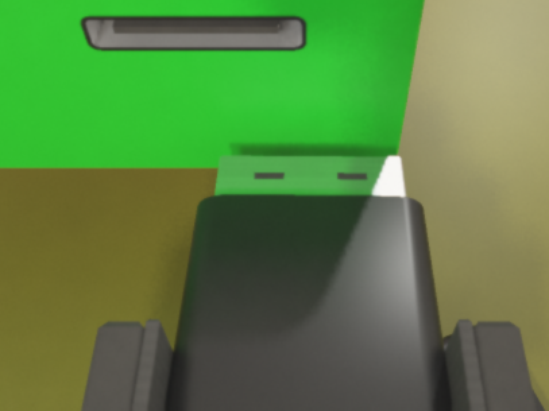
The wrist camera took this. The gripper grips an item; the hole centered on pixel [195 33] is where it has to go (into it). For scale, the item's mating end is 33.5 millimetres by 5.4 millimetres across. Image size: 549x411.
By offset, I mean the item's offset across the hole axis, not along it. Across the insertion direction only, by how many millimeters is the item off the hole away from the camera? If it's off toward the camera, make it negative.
+26 mm
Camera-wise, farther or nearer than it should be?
Farther
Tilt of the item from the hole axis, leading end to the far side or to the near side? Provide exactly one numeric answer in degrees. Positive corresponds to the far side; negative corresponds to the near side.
7
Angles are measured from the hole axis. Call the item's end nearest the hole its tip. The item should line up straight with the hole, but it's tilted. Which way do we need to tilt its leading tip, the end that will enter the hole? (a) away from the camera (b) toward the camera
b
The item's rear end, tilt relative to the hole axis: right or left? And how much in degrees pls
1° left
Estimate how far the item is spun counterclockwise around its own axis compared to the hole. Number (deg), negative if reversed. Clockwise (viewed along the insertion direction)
0
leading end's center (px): [310, 165]
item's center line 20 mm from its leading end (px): [309, 256]
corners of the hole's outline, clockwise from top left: [84, 19], [301, 19], [301, 46], [93, 46]
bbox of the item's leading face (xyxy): [219, 154, 402, 175]
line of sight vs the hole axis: 46°
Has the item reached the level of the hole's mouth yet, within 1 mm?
no
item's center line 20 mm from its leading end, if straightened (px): [311, 265]
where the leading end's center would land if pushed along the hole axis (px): [310, 135]
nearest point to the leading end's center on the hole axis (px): [190, 65]
